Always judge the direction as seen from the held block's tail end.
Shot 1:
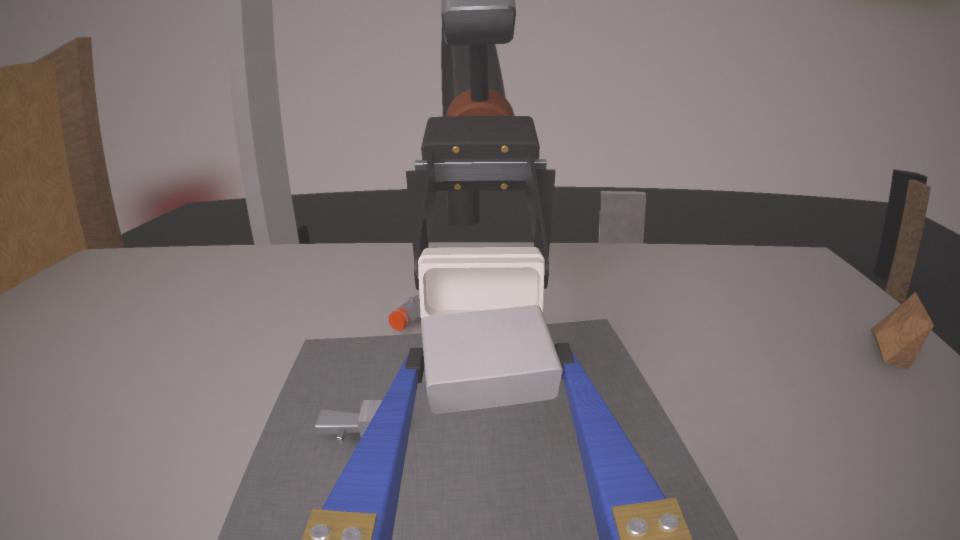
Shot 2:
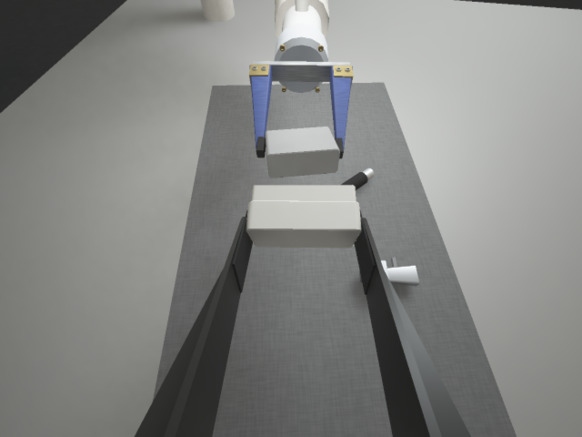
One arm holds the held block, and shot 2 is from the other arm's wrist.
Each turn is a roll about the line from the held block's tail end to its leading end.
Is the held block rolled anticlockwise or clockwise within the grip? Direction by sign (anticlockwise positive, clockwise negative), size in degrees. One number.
-2
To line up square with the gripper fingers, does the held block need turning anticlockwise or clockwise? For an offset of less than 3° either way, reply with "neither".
neither
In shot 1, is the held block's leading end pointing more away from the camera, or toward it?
Away
